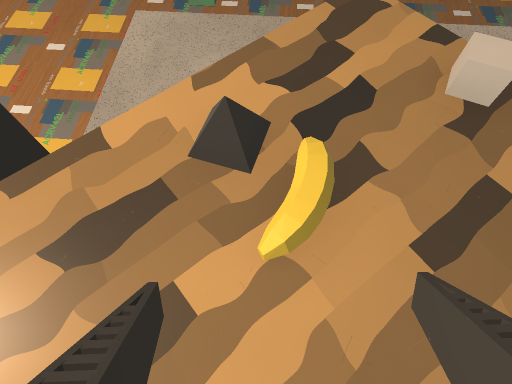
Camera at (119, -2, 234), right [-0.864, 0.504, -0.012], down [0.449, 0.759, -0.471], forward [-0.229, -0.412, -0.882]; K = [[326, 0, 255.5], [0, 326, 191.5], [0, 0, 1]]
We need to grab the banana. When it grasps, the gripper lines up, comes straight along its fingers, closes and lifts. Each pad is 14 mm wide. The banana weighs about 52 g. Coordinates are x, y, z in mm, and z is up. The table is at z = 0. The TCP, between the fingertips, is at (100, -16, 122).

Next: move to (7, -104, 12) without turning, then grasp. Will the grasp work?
Yes

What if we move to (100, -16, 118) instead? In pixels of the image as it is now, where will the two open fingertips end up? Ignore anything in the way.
(164, 301) and (409, 292)

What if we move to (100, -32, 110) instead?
(152, 266) and (370, 258)
